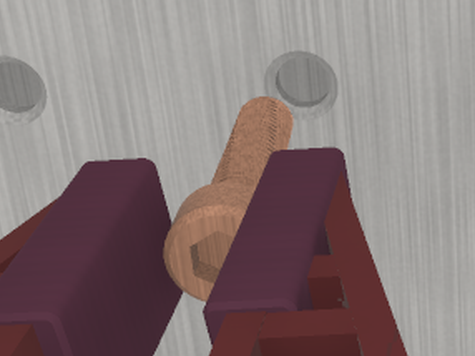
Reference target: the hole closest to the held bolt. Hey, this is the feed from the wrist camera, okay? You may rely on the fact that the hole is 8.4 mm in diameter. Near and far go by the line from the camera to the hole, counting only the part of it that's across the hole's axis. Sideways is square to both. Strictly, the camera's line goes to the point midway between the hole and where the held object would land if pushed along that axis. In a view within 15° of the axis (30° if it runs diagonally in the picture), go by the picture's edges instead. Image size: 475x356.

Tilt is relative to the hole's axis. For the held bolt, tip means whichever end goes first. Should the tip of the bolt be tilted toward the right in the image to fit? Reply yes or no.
yes
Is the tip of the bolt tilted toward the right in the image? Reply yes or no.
no
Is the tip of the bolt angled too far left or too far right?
Too far left
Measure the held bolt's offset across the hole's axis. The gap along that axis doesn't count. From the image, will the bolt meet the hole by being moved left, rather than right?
No
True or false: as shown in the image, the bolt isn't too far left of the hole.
False
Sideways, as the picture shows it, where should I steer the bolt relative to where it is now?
Further right
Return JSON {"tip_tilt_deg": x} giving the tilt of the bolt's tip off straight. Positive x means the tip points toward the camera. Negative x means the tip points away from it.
{"tip_tilt_deg": -2}
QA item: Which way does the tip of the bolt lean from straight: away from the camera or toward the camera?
The tip leans 2° away from the camera.
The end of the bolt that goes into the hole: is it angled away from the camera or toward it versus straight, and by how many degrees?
Away from the camera, 2°
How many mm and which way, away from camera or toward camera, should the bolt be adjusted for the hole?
1.8 mm toward the camera.
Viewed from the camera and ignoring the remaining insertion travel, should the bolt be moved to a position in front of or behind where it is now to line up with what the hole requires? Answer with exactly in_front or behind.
in_front
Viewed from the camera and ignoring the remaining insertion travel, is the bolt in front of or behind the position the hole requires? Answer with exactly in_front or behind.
behind
